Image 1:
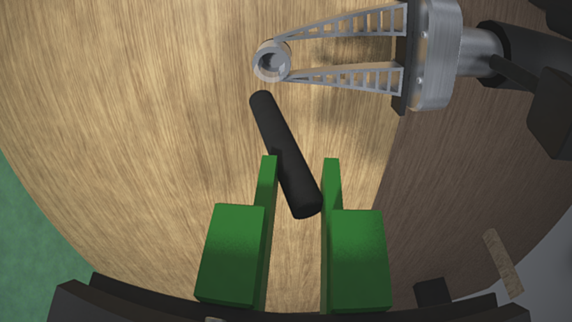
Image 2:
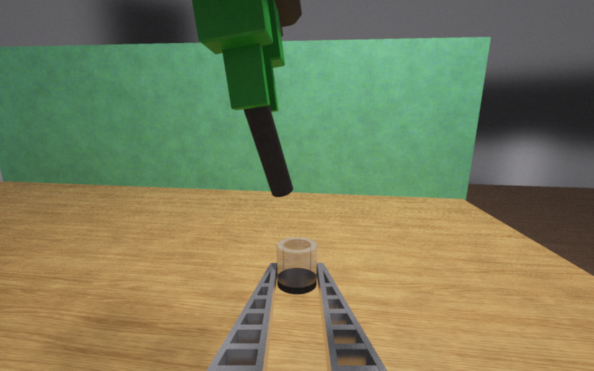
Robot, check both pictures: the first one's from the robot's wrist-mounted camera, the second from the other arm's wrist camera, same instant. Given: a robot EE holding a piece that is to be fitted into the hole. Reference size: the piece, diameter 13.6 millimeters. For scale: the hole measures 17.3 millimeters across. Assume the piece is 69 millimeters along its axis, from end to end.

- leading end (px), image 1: [261, 100]
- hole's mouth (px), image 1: [271, 65]
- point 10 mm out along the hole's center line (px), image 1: [269, 70]
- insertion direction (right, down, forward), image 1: [0.04, -0.64, 0.76]
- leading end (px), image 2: [282, 190]
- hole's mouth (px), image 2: [297, 244]
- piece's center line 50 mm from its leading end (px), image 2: [257, 111]
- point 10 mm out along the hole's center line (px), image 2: [297, 228]
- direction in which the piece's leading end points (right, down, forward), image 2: [0.23, 0.84, 0.49]
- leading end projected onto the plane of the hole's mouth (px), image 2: [282, 241]
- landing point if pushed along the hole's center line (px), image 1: [267, 78]
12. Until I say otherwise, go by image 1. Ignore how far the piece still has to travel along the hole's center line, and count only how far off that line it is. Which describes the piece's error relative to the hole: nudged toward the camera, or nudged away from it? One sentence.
It's nudged away from the camera.
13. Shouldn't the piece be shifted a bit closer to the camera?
Yes
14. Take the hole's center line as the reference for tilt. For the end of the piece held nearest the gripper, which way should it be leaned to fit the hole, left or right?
left
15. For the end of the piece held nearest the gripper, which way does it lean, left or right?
right
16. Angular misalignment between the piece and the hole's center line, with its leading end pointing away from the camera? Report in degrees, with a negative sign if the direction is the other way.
-5
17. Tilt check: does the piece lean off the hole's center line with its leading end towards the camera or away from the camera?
towards
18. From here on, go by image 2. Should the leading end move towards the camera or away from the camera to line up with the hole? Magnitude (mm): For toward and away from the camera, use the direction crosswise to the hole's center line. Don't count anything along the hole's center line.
towards, 4.3 mm
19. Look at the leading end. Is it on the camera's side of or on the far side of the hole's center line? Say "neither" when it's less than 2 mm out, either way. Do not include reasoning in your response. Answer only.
far side
